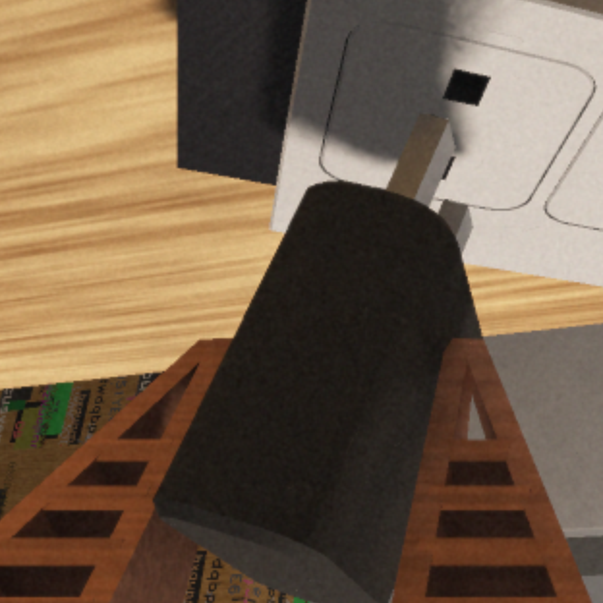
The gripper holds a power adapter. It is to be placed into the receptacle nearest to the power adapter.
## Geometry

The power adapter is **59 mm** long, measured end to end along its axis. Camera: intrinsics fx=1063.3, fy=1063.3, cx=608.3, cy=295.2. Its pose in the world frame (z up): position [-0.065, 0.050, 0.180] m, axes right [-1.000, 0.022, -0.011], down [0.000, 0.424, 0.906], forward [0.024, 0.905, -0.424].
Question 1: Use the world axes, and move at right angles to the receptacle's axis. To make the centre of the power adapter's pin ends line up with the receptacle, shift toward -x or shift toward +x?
+x

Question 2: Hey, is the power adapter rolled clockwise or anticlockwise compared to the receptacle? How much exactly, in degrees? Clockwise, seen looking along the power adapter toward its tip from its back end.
Anticlockwise, 20°

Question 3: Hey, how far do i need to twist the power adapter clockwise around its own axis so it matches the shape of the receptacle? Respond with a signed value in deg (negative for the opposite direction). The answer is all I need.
20

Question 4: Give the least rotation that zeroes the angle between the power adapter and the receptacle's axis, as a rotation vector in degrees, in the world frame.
[-1, -16, 0]

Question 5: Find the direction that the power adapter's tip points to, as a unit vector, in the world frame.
[-0.28, 0.02, -0.96]

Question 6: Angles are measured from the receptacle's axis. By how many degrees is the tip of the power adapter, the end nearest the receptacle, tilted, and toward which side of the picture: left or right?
16° to the right

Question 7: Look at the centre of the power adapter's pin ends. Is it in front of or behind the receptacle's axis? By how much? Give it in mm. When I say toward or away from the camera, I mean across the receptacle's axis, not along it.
In front, 3 mm

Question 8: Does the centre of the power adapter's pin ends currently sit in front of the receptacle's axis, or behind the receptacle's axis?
In front
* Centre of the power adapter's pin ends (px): [450, 171]
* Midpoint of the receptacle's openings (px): [449, 129]
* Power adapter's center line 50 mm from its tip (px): [309, 500]
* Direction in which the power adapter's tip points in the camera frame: [0.29, -0.86, 0.42]
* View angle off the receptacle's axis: 57°
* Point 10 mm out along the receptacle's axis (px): [444, 186]
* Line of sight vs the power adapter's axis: 62°
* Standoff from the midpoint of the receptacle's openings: 9 mm
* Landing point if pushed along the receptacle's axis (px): [454, 116]
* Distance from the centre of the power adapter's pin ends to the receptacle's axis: 3 mm
